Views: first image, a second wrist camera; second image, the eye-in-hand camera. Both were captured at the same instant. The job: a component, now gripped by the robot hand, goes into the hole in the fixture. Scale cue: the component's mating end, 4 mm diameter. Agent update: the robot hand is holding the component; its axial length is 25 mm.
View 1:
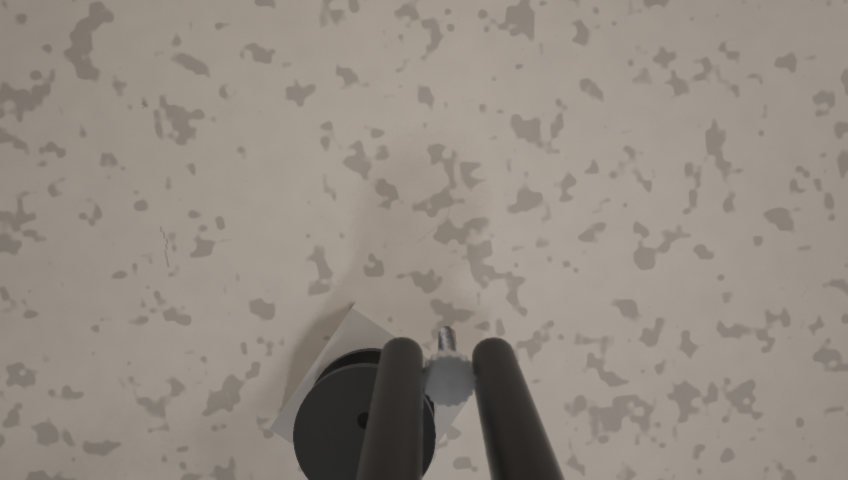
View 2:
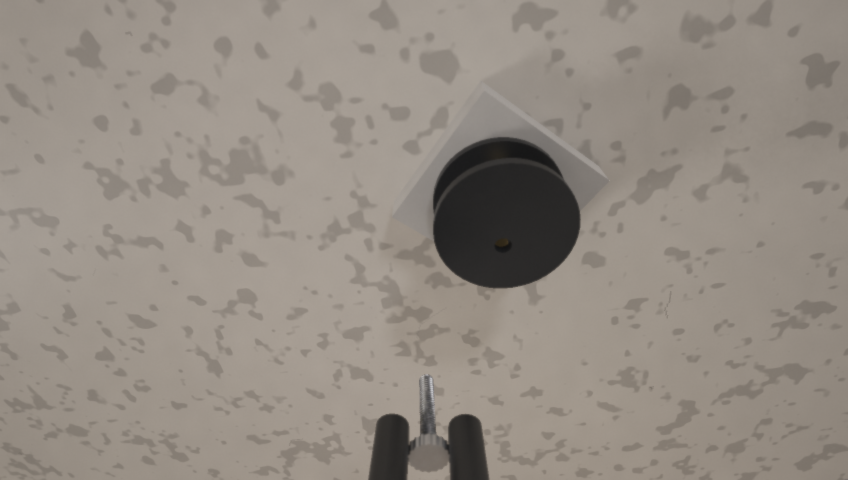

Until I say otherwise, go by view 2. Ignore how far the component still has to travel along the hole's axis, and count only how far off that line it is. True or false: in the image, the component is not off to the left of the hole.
False
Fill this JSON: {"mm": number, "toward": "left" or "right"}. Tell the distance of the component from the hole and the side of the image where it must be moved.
{"mm": 24, "toward": "right"}
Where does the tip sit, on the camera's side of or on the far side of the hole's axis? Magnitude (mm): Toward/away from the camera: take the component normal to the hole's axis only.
27 mm to the far side
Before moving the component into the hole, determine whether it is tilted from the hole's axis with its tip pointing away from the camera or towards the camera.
away
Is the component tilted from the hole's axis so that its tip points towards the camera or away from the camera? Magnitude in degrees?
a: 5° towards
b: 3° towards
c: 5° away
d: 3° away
c
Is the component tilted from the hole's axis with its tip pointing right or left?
left
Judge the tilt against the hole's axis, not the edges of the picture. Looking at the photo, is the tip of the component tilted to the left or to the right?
To the left.
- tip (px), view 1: x=446, y=333
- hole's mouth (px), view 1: x=365, y=420
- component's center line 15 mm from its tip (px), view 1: x=447, y=359
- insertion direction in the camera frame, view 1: [0.00, -0.04, 1.00]
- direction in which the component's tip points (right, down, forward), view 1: [0.03, -0.14, 0.99]
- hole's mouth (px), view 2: x=503, y=245
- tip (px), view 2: x=426, y=379
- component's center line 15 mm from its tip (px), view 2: x=427, y=423
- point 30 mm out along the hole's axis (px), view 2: x=521, y=319
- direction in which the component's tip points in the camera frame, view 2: [-0.02, -0.46, 0.89]
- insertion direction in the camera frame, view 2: [0.01, -0.54, 0.84]
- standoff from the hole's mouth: 21 mm
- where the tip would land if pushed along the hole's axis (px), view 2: x=426, y=325
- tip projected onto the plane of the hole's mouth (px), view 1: x=442, y=314
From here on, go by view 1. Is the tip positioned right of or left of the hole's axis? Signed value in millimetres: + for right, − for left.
17
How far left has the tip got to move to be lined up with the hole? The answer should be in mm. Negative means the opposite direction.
17
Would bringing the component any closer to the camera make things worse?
Yes
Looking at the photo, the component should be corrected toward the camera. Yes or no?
No
